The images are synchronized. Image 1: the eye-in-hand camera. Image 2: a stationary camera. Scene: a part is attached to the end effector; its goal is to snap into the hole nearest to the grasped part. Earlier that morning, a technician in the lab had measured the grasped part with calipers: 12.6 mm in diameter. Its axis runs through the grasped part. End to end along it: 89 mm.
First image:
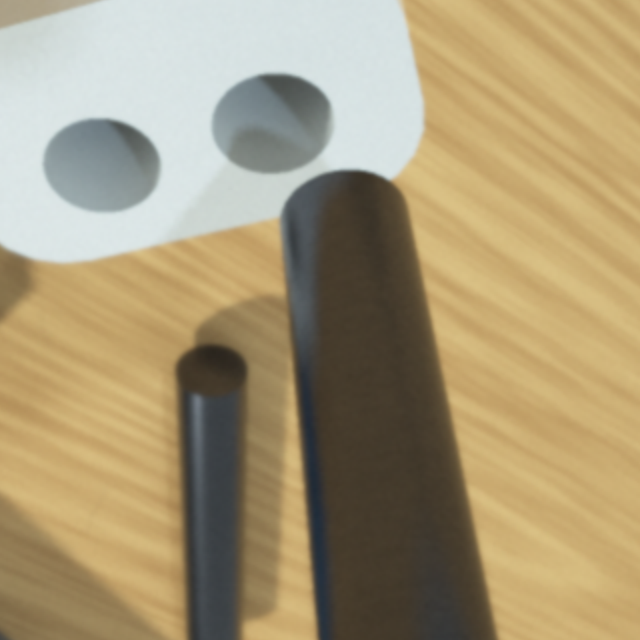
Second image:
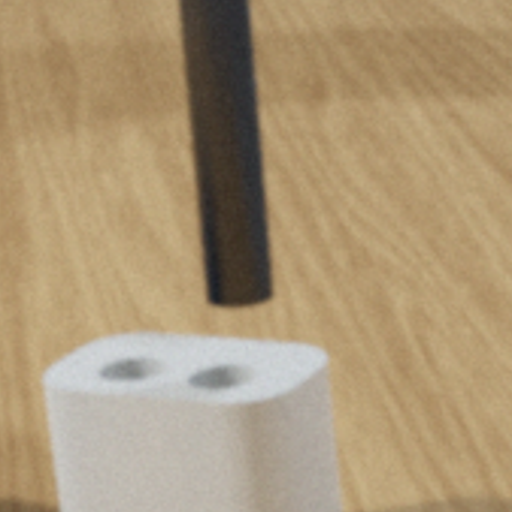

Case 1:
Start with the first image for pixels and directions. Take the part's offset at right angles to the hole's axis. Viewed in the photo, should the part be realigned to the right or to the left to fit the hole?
Left

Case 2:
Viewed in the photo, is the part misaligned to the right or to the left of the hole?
Right
